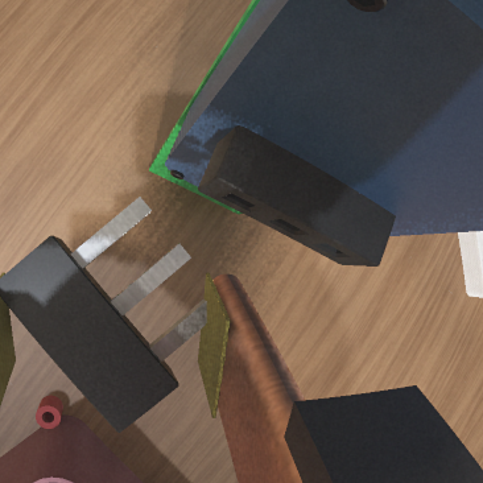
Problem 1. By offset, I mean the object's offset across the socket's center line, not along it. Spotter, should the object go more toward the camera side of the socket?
No

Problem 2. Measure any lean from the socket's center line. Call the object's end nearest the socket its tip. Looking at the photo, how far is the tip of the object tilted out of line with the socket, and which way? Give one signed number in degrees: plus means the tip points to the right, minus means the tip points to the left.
24°

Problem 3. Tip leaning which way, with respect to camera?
Away from the camera.

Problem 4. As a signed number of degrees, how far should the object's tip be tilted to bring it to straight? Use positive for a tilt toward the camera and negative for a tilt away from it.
+6°

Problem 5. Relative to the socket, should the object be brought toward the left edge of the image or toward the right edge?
It should be brought toward the right edge.
